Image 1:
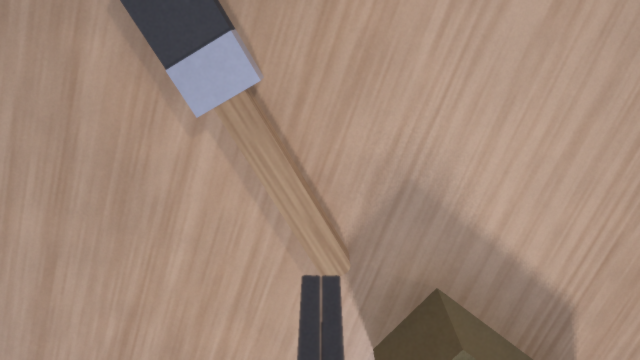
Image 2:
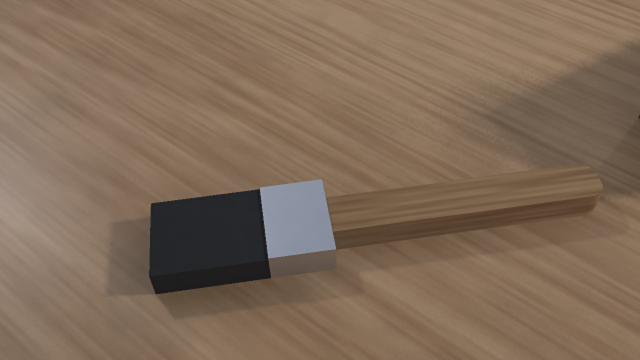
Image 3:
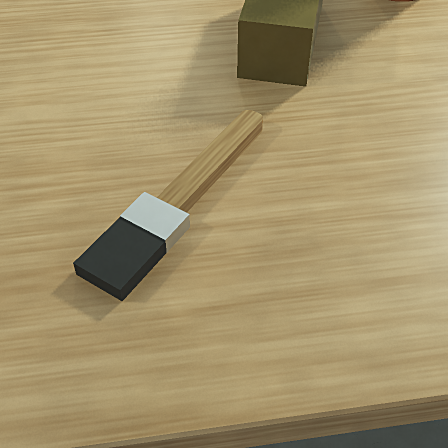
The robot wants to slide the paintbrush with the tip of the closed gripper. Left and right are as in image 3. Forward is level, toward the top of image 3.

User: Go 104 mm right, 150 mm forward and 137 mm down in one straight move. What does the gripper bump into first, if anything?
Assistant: The plastic block
